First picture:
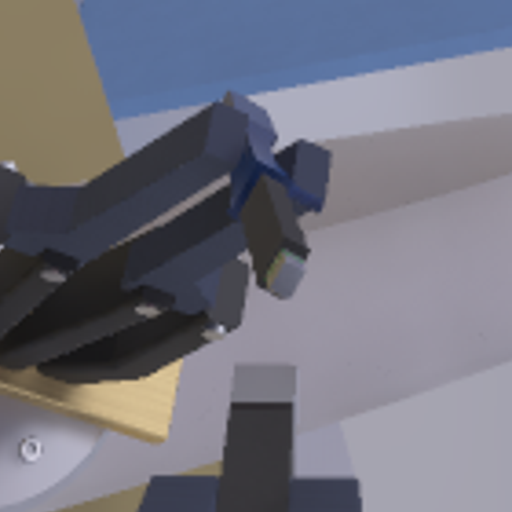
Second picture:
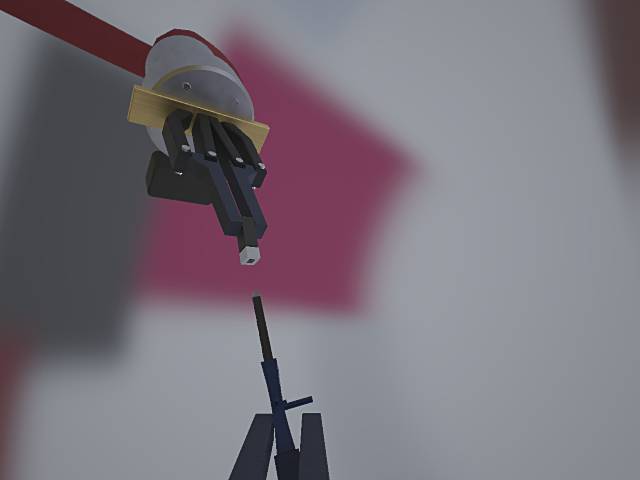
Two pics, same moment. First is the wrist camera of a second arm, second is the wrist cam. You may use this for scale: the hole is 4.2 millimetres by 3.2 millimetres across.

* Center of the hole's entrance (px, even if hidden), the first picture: [266, 394]
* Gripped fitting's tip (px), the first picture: [287, 280]
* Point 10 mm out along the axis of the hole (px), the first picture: [272, 332]
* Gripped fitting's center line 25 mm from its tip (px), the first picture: [269, 223]
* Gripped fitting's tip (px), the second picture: [255, 294]
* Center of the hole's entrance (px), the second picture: [250, 261]
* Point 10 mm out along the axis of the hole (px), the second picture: [253, 280]
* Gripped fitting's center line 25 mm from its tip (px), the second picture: [264, 337]
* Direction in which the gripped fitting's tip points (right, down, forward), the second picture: [-0.27, -0.63, 0.73]
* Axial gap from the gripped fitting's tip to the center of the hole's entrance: 15.9 mm
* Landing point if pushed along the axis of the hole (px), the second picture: [251, 263]
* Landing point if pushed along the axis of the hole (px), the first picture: [279, 373]

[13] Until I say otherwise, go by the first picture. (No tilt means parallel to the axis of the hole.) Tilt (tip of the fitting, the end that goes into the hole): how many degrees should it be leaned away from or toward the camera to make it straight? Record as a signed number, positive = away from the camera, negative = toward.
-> 20°

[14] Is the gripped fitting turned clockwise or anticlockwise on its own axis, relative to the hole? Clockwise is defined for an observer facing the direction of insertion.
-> Anticlockwise

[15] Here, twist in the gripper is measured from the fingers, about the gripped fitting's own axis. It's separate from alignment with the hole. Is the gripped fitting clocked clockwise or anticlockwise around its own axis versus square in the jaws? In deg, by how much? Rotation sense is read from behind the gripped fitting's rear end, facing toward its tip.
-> Can't tell exactly from this view: somewhere between 1° clockwise and 28° anticlockwise. A closer look or another angle would help.

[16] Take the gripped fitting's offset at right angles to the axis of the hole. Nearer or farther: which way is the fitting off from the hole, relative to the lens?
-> Nearer

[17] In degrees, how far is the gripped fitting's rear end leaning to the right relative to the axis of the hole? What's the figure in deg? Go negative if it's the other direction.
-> -7

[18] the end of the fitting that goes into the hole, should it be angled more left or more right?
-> left

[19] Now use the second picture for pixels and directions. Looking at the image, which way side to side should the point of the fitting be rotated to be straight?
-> Right

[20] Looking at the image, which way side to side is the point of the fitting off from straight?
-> Left

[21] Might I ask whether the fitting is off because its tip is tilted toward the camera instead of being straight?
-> No
